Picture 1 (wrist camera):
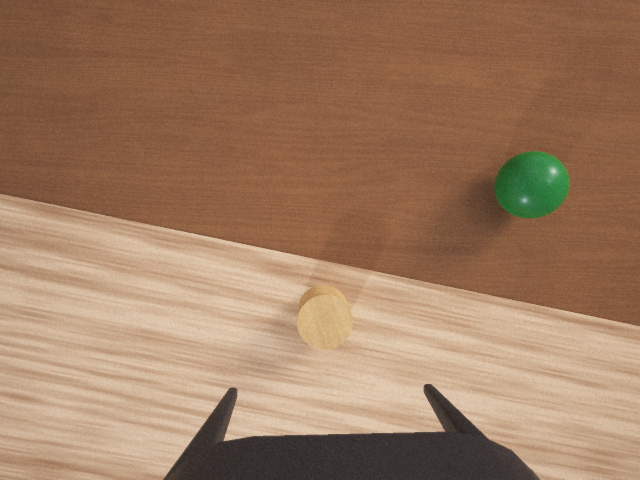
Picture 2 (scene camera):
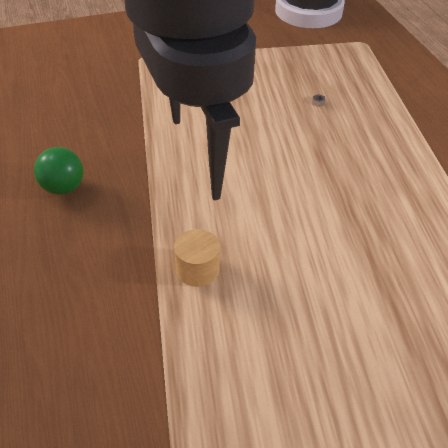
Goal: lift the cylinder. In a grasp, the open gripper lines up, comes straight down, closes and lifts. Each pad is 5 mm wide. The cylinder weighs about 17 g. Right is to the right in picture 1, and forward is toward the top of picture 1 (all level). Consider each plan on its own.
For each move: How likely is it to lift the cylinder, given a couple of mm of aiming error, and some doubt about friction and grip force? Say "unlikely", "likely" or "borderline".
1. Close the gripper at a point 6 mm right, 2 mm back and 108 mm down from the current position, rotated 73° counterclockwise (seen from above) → likely
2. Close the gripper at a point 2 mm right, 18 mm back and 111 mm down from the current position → unlikely
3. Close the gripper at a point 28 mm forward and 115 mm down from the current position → unlikely
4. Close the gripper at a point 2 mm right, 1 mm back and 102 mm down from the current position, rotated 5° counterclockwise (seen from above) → likely
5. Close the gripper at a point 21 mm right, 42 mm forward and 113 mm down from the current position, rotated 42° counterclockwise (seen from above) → unlikely
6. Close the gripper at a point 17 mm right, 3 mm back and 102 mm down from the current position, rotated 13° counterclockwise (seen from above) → borderline
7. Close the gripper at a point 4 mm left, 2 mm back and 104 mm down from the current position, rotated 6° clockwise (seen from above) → likely
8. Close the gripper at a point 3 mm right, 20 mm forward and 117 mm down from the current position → unlikely
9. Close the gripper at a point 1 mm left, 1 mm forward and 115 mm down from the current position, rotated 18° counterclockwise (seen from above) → likely
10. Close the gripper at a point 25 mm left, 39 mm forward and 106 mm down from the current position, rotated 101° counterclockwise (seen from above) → unlikely
